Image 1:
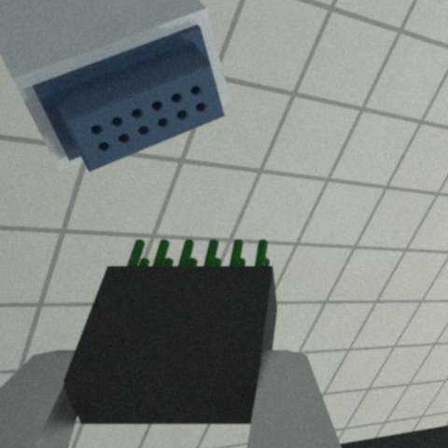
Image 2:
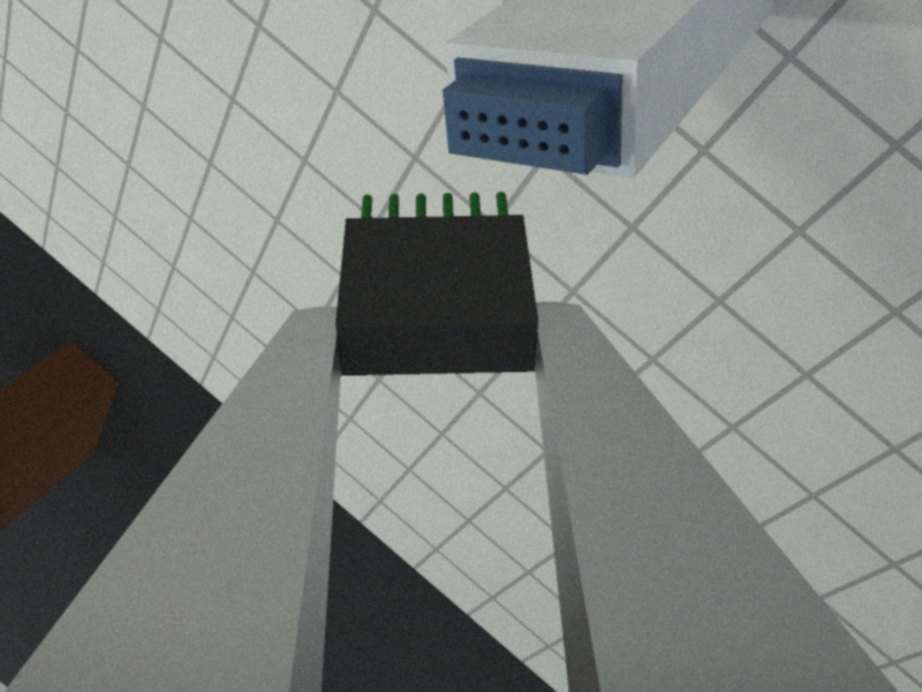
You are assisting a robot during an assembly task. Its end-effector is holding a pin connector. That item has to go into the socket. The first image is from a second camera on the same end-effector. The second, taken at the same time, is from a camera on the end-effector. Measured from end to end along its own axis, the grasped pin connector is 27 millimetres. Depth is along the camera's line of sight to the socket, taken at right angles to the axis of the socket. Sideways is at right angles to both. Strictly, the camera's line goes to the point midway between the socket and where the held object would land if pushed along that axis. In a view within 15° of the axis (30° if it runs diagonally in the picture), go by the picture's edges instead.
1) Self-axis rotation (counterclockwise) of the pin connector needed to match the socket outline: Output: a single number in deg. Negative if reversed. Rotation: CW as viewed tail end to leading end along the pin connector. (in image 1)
7
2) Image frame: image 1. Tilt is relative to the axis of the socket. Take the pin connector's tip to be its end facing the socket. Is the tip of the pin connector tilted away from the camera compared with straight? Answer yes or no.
yes
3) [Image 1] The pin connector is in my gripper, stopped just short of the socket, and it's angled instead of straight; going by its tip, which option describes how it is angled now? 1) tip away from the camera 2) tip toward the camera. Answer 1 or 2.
1
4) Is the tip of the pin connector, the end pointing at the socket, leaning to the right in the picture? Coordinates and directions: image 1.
Yes
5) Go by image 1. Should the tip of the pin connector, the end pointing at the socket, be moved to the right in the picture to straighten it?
No
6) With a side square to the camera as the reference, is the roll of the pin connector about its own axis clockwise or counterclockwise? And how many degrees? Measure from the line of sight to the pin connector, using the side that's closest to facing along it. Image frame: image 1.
18° counterclockwise
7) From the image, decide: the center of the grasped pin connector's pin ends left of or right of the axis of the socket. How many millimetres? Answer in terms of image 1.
4.3 mm left
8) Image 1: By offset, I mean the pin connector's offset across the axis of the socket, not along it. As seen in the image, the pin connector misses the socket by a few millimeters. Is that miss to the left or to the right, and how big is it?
To the left, 4.3 mm
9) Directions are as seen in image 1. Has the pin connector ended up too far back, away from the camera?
Yes
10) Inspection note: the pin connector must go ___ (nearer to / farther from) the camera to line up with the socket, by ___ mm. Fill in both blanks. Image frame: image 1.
Nearer to, 2.1 mm
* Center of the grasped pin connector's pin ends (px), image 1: (203, 252)
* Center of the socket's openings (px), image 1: (150, 118)
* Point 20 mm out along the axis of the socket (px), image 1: (195, 185)
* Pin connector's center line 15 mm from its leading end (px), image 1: (184, 328)
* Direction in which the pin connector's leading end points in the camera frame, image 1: [0.00, -0.66, 0.75]
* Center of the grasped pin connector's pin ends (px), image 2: (434, 208)
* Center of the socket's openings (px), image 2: (512, 132)
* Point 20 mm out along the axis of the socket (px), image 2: (450, 187)
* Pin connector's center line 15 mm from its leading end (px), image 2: (436, 280)
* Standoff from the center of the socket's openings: 30.8 mm
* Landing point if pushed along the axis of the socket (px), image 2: (534, 118)
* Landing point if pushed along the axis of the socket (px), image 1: (133, 141)
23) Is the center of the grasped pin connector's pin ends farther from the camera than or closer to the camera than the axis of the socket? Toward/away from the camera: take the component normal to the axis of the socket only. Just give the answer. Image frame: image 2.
Closer
